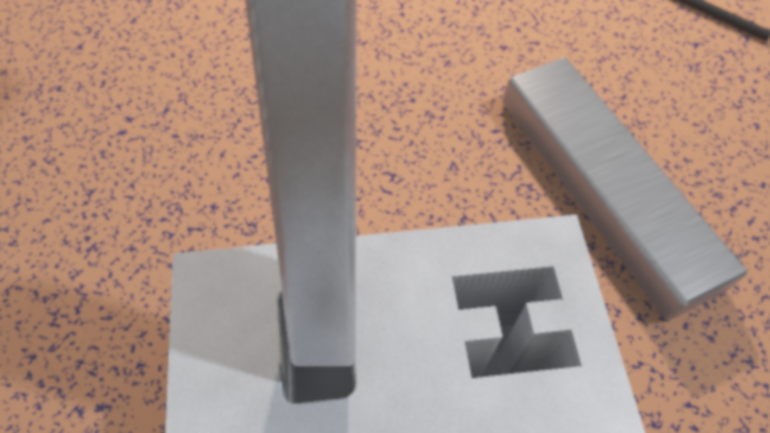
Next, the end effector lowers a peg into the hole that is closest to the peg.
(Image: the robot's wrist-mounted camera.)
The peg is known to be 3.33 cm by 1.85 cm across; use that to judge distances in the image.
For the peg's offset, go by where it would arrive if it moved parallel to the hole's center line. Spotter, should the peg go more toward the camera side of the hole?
Yes
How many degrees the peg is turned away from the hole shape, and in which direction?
6° clockwise
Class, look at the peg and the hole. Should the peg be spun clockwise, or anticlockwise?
anticlockwise
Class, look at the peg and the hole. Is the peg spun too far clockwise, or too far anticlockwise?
clockwise
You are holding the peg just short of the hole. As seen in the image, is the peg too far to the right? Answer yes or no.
Yes
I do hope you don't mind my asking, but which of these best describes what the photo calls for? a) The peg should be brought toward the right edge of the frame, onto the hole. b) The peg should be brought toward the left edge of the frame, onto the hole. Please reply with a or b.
b
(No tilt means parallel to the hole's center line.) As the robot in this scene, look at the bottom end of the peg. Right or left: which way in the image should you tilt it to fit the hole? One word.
right
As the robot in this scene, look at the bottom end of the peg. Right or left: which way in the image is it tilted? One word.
left
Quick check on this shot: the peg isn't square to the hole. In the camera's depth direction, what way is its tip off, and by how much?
Toward the camera, 15°
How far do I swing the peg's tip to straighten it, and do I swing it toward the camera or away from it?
15°, away from the camera
